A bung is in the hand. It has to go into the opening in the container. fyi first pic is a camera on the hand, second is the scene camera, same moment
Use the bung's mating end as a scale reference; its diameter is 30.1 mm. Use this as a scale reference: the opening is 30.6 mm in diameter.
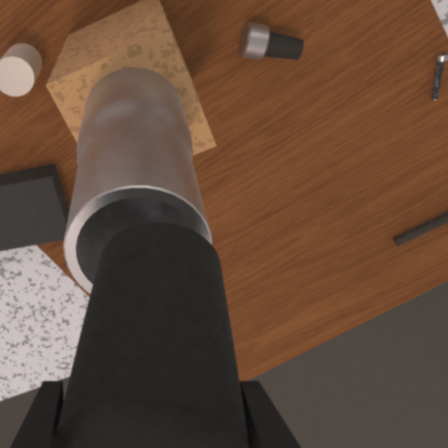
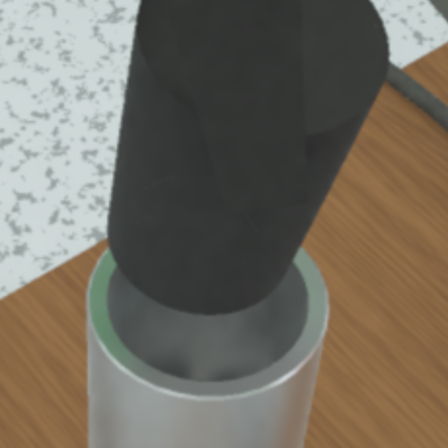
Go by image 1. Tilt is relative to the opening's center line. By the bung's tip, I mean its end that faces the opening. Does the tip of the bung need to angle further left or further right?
Further left
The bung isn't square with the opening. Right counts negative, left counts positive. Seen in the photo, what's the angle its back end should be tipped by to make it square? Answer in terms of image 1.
-5°
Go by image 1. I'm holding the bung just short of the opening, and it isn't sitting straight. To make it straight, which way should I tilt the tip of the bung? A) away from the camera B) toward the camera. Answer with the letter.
A
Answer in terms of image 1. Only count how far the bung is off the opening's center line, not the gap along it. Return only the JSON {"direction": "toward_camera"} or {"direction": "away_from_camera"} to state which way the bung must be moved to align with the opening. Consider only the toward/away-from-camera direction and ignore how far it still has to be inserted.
{"direction": "away_from_camera"}
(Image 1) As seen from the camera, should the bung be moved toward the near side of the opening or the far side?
far
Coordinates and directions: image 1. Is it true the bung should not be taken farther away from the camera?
No
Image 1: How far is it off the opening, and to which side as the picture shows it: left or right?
4.8 mm to the right
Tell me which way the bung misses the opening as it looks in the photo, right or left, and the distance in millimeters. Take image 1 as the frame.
Right, 4.8 millimeters
